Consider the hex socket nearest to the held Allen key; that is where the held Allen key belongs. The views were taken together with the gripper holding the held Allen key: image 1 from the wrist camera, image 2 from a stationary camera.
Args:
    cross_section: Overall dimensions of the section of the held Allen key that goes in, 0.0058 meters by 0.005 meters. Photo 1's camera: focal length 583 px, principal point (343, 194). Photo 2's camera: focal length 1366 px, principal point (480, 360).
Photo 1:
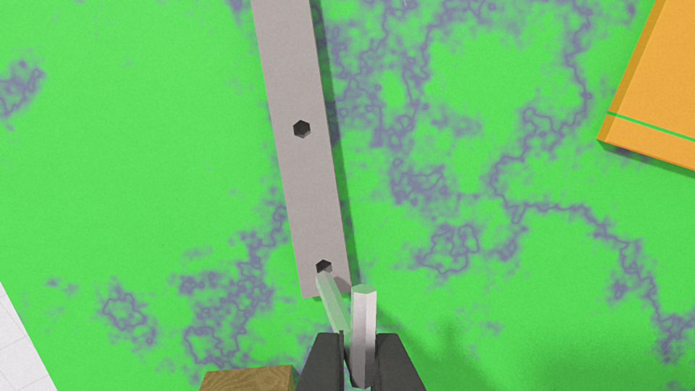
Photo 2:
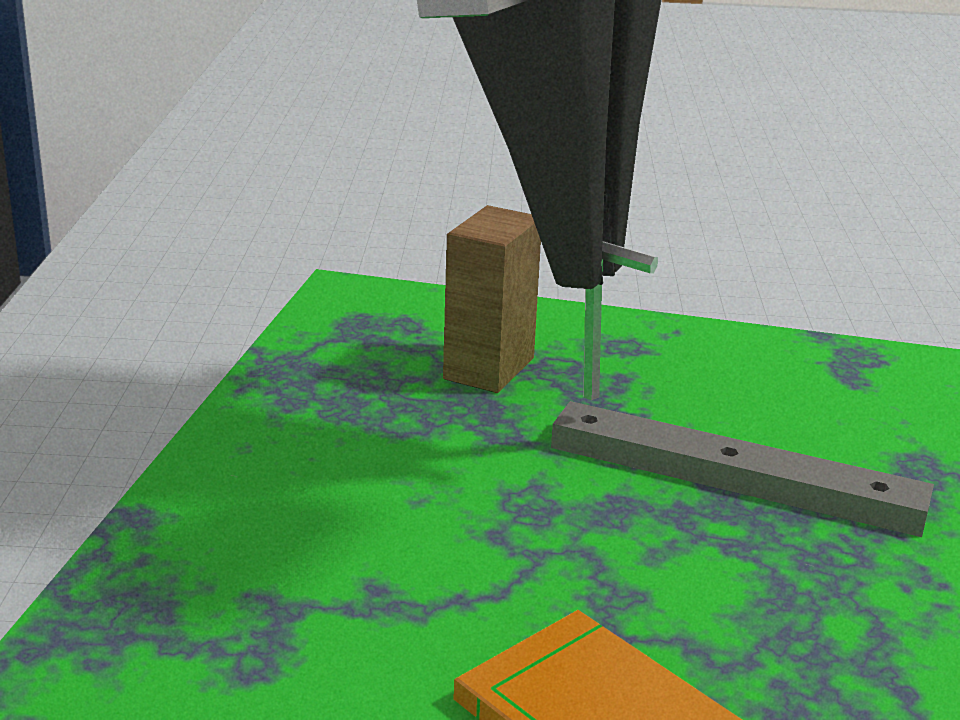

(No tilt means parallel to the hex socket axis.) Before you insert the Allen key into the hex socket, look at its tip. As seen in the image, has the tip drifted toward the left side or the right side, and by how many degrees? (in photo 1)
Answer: The left side, 10 degrees

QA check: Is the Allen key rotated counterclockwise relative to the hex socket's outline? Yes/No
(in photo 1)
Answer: No

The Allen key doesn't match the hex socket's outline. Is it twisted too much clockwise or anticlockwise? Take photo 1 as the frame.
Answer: clockwise

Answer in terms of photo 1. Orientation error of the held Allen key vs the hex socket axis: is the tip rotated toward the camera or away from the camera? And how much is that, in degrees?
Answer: 2 degrees away
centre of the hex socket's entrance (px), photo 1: (324, 267)
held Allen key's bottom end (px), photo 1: (323, 278)
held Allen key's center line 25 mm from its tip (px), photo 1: (337, 311)
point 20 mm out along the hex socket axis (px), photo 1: (322, 293)
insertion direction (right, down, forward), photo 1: [-0.01, -0.26, 0.96]
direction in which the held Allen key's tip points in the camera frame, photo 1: [-0.19, -0.23, 0.95]
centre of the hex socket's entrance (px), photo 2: (589, 419)
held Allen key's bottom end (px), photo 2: (591, 395)
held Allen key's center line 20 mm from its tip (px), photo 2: (592, 346)
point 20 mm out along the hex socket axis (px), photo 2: (593, 365)
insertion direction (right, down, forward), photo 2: [-0.04, 0.89, 0.46]
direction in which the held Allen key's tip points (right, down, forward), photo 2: [0.03, 0.80, 0.60]
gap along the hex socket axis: 9 mm
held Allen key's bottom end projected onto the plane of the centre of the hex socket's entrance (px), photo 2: (589, 419)
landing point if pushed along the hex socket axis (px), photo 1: (324, 267)

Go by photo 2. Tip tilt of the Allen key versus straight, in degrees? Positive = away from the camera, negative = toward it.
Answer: +10°

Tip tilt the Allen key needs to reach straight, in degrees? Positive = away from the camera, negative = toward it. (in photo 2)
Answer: -10°

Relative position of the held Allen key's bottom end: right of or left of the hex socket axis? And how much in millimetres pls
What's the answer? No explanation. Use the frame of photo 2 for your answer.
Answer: 0 mm
